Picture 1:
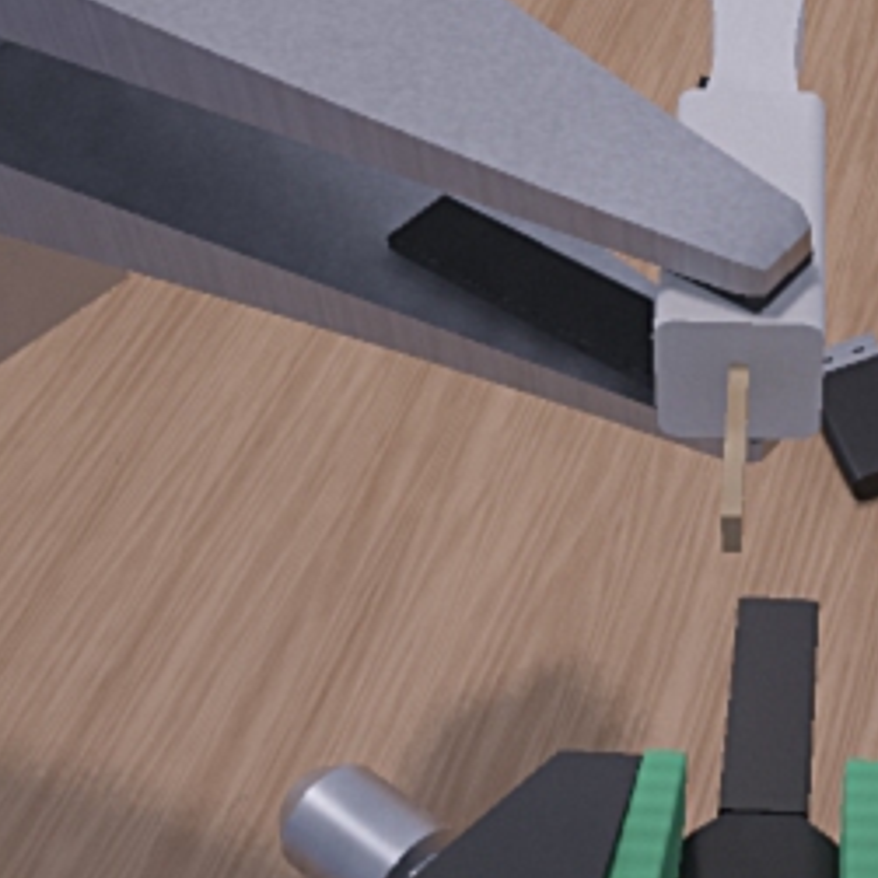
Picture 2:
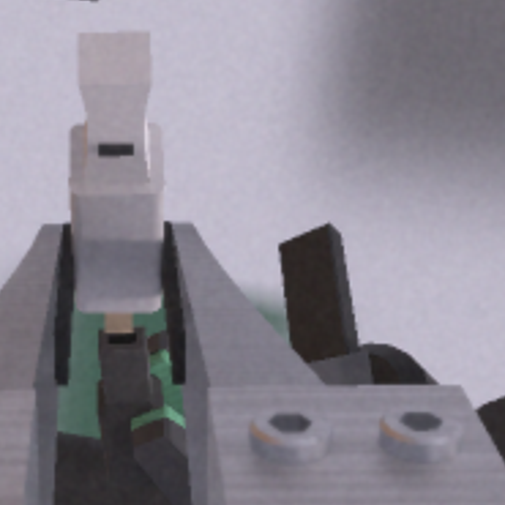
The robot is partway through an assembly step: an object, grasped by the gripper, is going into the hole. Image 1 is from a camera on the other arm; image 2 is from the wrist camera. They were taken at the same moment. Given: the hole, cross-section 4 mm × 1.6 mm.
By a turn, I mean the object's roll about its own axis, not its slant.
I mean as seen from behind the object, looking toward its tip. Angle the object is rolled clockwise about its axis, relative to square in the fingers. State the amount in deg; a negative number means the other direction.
0
